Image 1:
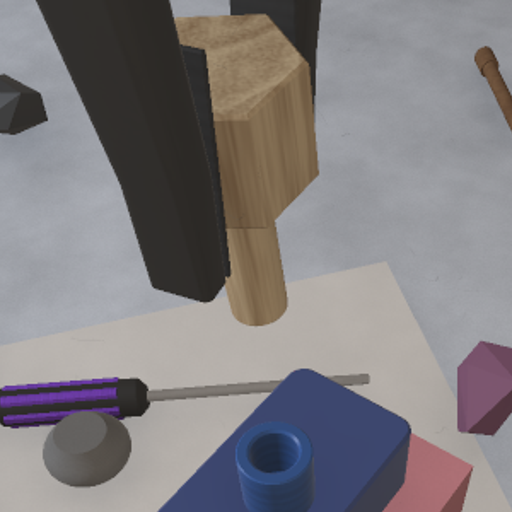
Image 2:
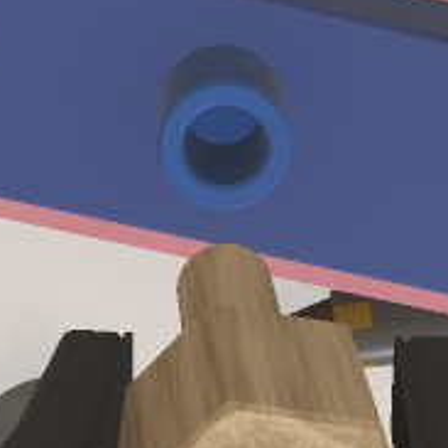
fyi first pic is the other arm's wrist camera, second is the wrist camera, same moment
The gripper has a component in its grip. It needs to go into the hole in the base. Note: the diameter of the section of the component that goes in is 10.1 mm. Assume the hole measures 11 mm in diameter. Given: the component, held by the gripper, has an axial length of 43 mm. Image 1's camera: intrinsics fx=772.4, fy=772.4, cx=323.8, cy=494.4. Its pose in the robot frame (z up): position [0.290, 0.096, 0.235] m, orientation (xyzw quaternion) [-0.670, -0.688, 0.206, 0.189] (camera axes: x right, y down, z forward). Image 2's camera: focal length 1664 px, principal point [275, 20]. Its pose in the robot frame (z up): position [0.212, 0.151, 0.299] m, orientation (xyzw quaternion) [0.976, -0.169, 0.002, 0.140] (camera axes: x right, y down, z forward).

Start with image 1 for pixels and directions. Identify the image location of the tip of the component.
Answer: [259, 304]
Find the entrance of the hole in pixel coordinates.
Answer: [274, 451]
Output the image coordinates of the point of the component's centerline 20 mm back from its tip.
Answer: [240, 212]
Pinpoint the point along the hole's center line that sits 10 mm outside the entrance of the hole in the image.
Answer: [270, 423]
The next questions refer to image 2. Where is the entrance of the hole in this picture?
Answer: [224, 146]
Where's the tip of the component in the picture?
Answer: [224, 287]
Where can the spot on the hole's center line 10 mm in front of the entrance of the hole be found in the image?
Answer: [226, 174]
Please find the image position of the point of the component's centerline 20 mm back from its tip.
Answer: [244, 385]
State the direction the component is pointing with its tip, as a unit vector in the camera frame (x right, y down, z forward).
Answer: [-0.12, -0.30, 0.95]
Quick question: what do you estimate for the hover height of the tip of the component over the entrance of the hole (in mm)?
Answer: 43
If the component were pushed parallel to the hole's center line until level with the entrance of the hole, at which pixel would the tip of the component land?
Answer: [217, 146]
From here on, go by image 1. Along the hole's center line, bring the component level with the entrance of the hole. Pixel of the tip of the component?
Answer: [275, 447]
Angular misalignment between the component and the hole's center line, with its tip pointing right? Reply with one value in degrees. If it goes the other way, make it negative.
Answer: 4
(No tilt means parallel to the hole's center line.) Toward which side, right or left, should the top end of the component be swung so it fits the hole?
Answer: right
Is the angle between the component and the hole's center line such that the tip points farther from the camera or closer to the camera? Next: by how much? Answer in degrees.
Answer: 3° farther
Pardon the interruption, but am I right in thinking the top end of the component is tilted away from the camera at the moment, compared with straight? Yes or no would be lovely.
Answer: No
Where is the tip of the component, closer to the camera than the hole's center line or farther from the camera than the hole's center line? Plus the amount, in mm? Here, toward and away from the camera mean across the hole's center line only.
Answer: 1 mm farther
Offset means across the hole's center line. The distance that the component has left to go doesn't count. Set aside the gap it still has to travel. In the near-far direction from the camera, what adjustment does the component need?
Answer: Move it nearer the camera.
